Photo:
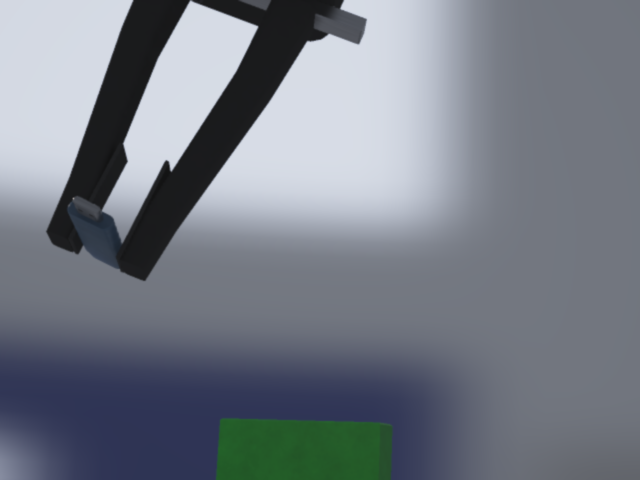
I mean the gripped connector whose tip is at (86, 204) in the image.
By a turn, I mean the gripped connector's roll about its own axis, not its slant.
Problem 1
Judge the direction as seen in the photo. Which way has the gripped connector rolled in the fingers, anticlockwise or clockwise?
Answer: Clockwise
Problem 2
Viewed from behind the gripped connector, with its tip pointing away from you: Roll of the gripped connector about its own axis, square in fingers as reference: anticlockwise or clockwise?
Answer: Anticlockwise
